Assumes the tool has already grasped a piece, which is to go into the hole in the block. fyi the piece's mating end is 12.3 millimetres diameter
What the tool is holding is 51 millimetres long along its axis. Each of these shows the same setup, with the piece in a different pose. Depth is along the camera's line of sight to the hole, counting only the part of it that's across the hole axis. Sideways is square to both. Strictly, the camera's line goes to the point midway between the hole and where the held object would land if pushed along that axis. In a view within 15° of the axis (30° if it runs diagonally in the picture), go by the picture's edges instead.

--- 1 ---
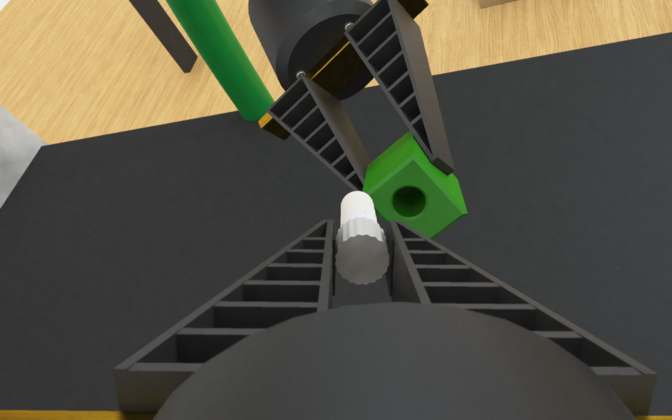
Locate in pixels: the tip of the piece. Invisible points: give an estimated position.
(357, 206)

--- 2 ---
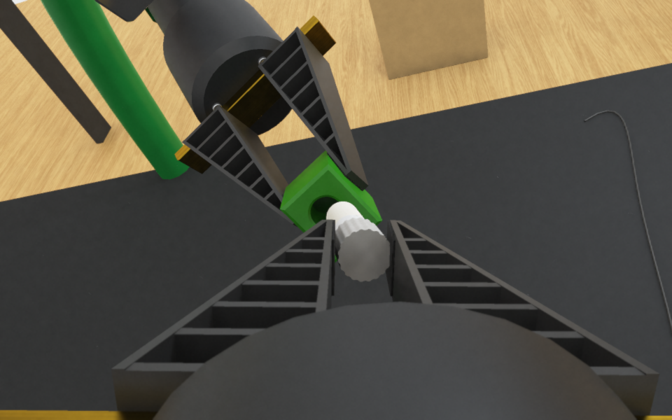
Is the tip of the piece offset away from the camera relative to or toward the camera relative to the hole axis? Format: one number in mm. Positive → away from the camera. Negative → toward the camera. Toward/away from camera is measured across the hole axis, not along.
-1
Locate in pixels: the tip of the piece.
(342, 217)

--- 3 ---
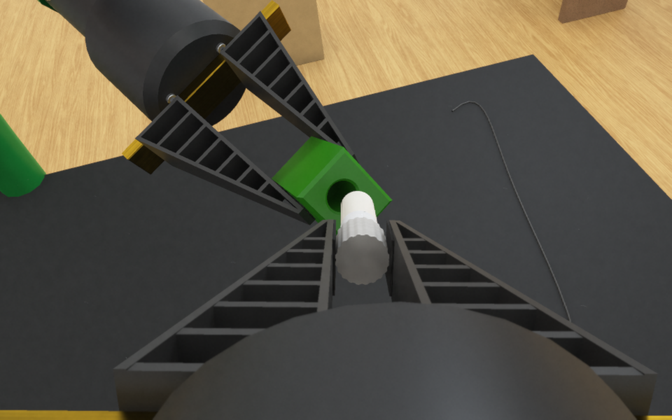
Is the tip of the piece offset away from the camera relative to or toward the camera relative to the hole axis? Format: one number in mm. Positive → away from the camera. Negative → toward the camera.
2
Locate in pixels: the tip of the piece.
(357, 206)

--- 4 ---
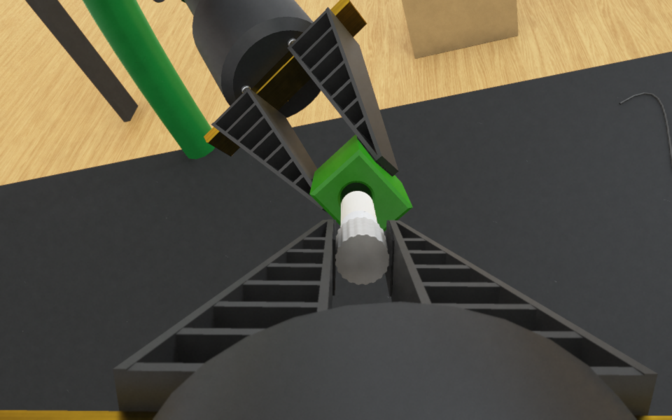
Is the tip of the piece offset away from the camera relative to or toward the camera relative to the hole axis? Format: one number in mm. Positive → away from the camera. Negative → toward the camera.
0
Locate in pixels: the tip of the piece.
(357, 206)

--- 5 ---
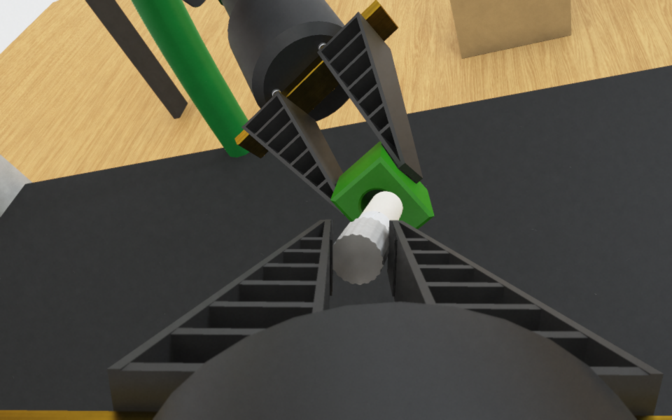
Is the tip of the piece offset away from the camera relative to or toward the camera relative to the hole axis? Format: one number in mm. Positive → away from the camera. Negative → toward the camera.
-3
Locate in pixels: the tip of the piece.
(386, 206)

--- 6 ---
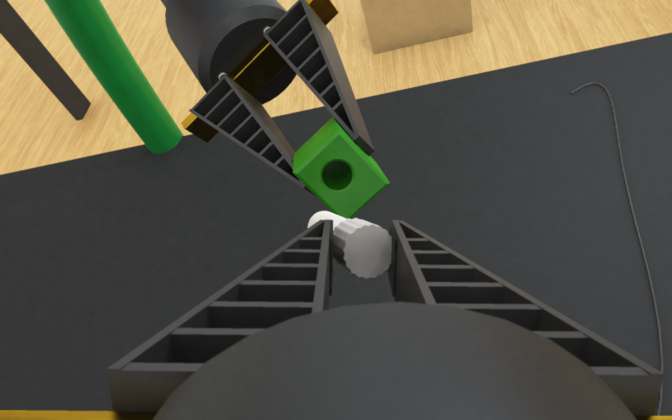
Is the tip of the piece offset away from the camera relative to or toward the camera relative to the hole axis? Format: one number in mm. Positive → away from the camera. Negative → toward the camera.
12
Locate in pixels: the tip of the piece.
(323, 226)

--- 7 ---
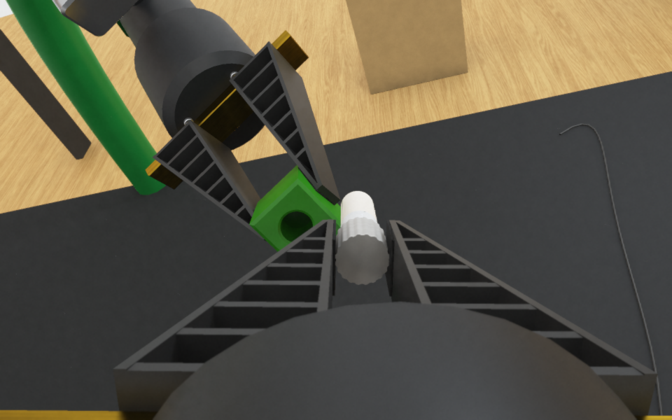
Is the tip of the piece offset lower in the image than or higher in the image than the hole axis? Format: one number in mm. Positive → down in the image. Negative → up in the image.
-10
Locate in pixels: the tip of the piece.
(357, 206)

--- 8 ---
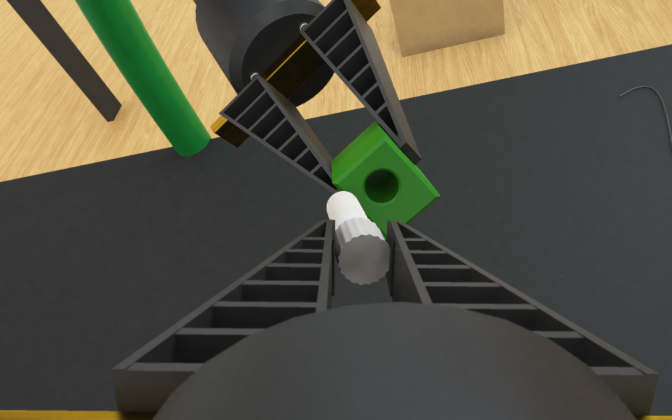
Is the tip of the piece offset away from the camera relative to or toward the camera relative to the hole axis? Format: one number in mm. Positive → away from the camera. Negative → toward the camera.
3
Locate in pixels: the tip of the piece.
(342, 206)
